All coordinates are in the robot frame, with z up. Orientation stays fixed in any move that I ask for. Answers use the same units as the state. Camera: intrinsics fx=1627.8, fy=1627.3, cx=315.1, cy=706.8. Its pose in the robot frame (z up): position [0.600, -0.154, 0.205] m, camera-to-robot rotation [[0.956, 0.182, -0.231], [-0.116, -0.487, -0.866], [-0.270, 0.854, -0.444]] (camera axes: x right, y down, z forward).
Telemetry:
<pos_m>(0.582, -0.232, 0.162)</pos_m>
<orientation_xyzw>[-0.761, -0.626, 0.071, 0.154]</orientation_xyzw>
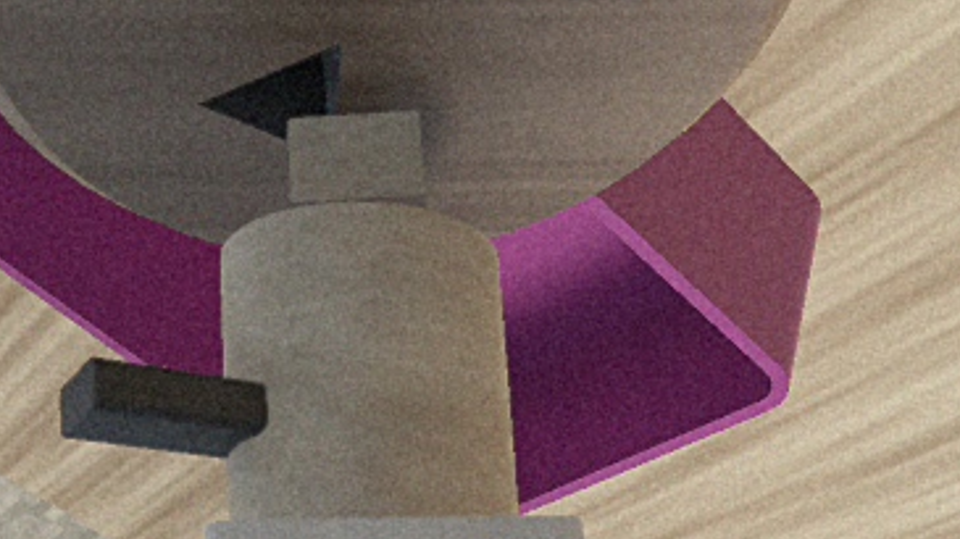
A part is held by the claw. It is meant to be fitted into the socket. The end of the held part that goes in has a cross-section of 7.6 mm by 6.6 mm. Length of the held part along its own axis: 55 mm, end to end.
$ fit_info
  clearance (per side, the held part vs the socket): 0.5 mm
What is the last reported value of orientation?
[-0.761, -0.626, 0.071, 0.154]
